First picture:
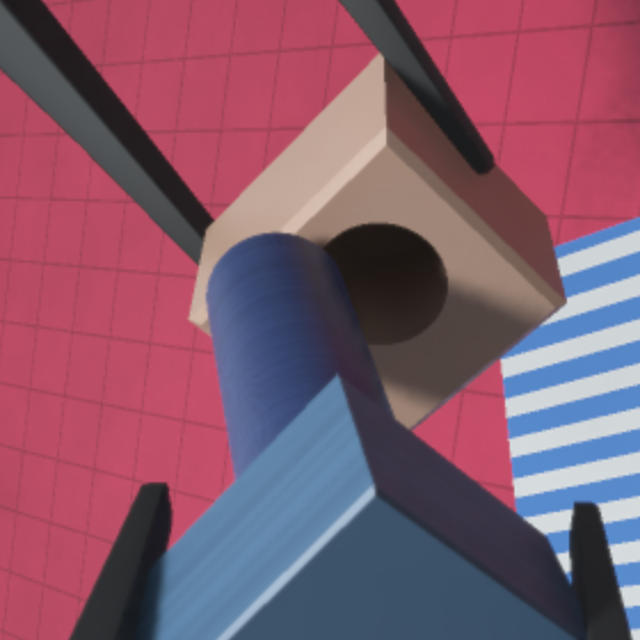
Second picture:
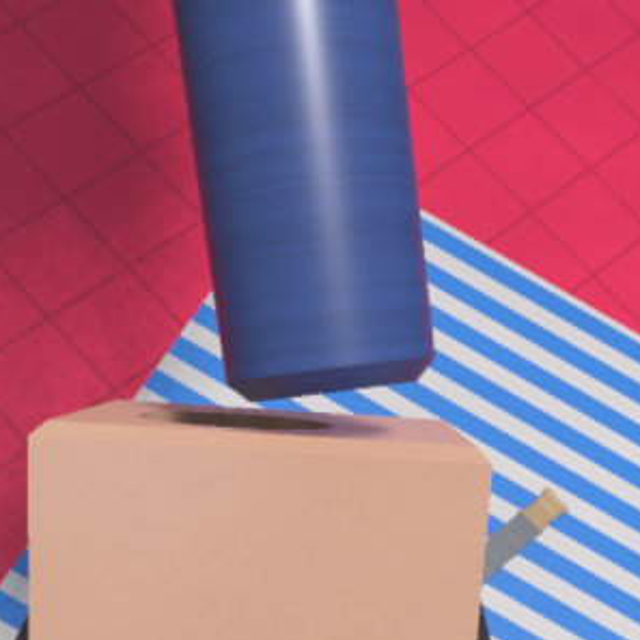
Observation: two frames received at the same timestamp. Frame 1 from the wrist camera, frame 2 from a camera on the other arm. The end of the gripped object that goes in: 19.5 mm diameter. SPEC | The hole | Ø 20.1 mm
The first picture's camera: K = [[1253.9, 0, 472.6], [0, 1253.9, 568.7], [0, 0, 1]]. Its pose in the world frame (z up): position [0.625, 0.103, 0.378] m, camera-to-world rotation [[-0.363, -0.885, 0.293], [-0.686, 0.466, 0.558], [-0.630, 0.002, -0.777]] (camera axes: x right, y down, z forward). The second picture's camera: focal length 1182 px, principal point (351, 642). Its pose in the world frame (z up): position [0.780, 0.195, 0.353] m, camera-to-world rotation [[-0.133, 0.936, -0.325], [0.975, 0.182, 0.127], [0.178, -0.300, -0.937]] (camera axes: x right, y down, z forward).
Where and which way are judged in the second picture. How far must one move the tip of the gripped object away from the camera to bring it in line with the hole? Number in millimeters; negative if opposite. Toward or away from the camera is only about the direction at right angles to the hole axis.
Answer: 11.7

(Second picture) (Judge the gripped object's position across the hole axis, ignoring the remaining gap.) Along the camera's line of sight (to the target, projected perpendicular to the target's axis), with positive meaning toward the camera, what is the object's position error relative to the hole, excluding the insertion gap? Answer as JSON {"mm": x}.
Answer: {"mm": 11.7}

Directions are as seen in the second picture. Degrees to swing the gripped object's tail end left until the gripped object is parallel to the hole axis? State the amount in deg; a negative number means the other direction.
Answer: -10

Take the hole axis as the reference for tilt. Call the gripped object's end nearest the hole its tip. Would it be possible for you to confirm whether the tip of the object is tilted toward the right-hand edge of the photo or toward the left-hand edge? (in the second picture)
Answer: It is tilted toward the right-hand edge.

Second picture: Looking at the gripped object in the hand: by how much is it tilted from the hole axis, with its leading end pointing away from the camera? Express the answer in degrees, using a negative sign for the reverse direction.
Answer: -3

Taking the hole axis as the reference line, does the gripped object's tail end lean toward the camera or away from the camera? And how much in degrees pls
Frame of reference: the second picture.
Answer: away, 3°

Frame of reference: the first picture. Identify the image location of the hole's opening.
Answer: (379, 286)

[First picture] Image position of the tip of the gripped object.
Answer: (274, 293)

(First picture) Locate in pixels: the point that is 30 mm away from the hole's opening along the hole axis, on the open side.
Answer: (381, 402)

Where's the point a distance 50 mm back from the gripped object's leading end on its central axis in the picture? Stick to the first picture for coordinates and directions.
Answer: (324, 477)

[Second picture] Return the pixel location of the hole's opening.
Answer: (236, 420)

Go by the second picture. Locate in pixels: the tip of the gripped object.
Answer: (333, 392)

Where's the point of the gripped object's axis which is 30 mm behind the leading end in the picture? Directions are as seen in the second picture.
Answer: (290, 46)

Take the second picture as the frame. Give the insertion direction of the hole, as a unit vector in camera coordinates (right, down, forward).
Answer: [-0.06, 0.97, 0.25]

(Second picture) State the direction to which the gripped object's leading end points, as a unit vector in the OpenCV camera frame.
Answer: [0.12, 0.97, 0.20]

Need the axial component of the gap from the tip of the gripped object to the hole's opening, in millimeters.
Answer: 3.9 mm

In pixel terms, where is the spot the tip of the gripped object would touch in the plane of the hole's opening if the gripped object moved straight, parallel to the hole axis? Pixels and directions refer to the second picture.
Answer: (330, 435)

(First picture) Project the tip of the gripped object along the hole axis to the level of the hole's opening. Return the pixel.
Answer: (276, 279)

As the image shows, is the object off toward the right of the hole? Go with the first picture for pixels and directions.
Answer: No

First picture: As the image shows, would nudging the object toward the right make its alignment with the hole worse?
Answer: No
